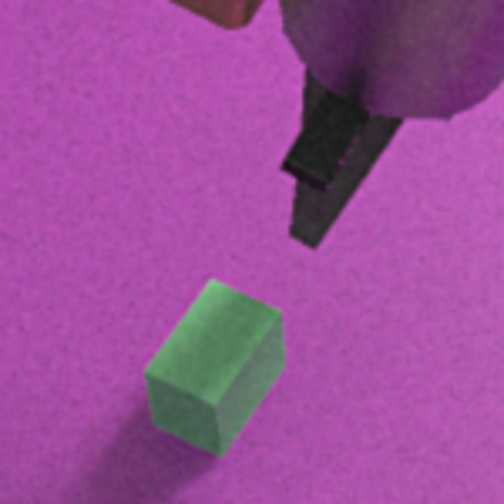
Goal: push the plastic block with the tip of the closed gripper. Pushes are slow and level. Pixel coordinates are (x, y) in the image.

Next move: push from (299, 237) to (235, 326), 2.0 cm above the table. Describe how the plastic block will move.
It slides along with almost no turn.
